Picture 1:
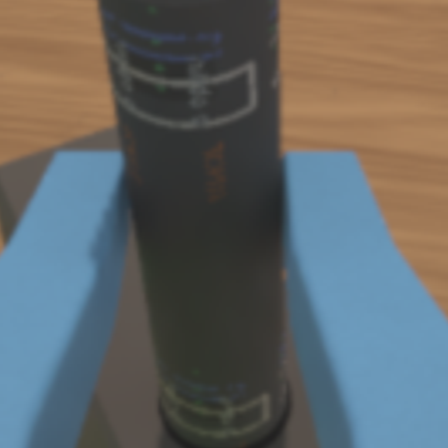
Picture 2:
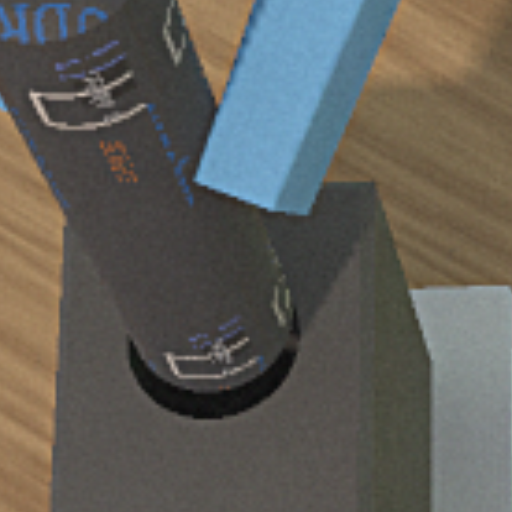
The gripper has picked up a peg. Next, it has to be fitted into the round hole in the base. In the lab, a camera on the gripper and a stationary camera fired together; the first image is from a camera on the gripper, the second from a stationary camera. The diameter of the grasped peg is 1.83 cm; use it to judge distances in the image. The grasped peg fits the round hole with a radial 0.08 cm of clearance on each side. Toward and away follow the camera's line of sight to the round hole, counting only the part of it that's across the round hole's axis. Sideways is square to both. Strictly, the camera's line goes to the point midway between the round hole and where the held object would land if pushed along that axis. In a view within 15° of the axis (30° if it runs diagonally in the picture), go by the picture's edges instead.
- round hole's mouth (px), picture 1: (225, 400)
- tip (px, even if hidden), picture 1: (224, 400)
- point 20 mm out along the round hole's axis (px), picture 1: (221, 324)
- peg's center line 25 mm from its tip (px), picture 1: (215, 300)
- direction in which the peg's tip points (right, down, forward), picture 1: [0.04, 0.66, 0.75]
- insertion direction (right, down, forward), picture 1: [0.02, 0.65, 0.76]
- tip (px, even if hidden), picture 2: (215, 323)
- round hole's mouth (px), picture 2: (213, 339)
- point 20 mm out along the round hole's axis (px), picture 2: (177, 266)
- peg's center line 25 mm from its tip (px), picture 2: (173, 233)
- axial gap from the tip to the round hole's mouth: 2.0 mm
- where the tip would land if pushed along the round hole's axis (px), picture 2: (218, 330)
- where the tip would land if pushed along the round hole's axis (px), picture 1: (224, 407)
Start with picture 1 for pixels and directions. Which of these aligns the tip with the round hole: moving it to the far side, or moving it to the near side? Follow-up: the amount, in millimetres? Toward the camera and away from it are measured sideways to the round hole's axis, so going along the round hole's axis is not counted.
1.2 mm to the far side
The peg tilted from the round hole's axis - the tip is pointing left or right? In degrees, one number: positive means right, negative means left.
1.4
